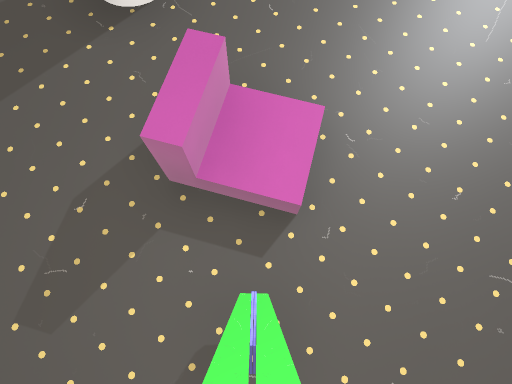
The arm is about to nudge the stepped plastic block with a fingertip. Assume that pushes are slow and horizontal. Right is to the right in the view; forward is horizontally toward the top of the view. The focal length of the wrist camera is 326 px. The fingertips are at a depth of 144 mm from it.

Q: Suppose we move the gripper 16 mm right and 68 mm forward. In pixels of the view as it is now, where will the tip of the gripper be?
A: [285, 163]

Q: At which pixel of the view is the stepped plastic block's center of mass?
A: [229, 131]

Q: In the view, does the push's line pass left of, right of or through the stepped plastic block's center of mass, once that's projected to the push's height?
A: Right of it

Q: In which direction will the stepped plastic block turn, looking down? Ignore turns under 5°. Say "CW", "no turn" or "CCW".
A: CCW
